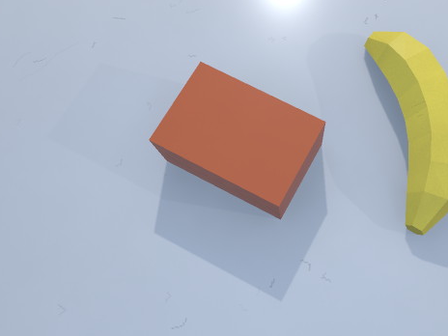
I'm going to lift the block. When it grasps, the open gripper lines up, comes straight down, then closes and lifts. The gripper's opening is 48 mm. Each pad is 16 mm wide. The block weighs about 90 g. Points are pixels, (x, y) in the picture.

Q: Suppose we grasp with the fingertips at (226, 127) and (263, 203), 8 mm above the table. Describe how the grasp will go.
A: A finger hits the block on the way in.
